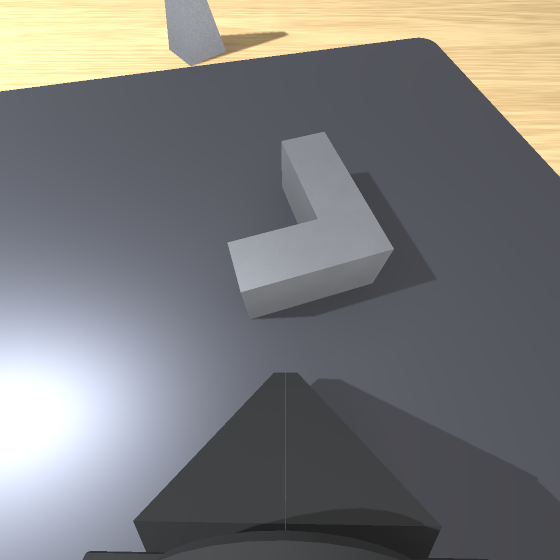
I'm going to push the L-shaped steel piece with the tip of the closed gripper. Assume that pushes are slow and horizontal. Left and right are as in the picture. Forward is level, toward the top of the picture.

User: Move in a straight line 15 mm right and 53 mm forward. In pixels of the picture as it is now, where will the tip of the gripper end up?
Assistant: (315, 271)

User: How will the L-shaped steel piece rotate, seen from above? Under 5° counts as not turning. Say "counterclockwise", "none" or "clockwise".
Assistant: none

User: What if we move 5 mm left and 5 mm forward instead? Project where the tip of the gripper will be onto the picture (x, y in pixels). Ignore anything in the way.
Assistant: (274, 370)

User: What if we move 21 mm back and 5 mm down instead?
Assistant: (286, 439)
